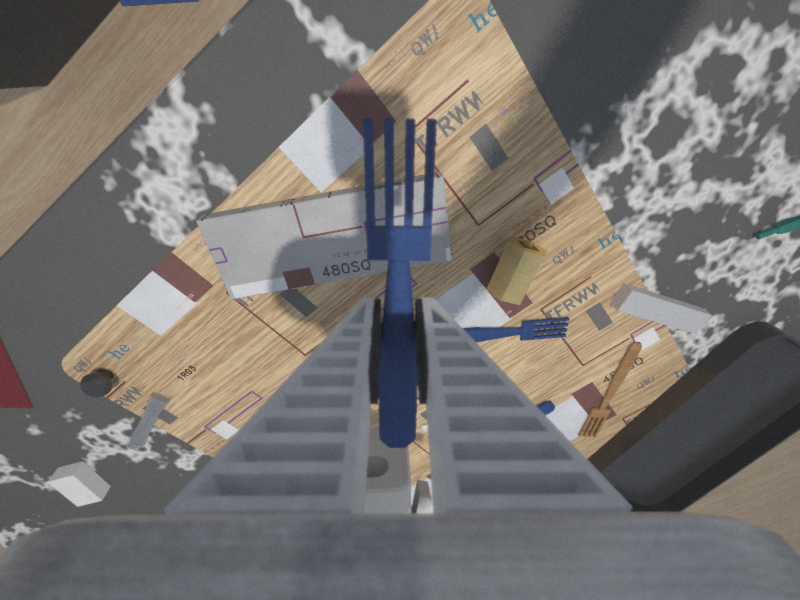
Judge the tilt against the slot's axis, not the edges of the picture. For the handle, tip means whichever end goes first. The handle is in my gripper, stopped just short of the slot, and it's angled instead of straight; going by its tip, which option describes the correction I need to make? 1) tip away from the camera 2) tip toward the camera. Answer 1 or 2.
2
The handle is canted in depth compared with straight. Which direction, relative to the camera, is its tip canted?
Away from the camera
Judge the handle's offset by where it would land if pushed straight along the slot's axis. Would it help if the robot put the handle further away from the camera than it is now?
Yes
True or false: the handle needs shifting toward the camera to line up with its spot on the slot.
False
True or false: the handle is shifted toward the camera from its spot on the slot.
True
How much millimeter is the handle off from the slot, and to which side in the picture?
12.9 mm to the right
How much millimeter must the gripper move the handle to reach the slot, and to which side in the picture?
12.9 mm to the left
